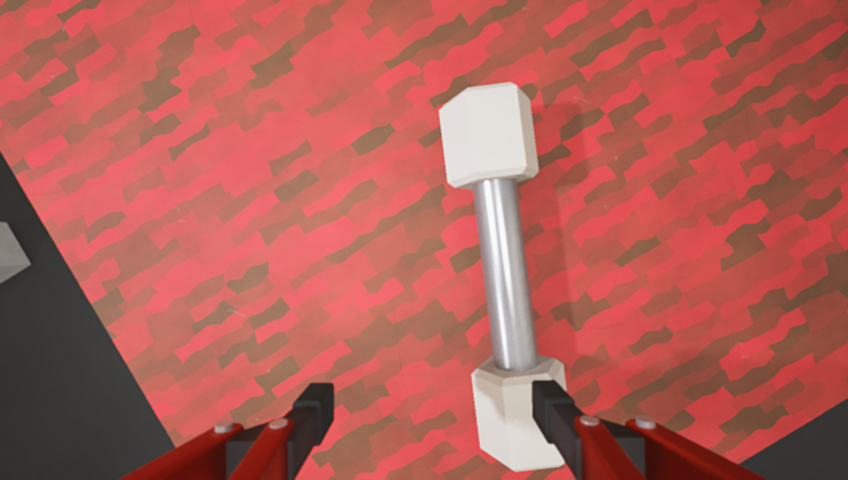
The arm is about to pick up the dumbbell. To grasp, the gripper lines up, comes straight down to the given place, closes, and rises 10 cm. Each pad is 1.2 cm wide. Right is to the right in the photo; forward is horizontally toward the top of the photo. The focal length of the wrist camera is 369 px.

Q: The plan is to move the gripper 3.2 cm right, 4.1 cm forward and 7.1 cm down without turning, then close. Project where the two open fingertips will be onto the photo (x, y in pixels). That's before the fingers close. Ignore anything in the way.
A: [424, 274] and [553, 272]

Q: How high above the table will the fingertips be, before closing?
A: 1.9 cm

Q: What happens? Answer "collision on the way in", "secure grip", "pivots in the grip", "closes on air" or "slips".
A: secure grip

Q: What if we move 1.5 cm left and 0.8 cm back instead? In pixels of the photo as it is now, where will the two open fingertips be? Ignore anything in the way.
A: [293, 424] and [489, 422]

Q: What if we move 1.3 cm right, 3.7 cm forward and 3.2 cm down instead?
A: [382, 290] and [541, 288]

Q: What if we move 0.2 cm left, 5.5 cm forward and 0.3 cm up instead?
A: [328, 251] and [528, 247]

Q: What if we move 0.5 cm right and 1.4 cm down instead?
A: [355, 387] and [534, 385]

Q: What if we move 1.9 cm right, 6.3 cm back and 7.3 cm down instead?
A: [401, 460] and [530, 459]

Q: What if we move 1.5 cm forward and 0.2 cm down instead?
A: [336, 360] and [529, 357]

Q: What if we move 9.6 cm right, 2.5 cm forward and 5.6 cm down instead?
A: [547, 308] and [687, 306]

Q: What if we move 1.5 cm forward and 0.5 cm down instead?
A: [338, 355] and [527, 352]
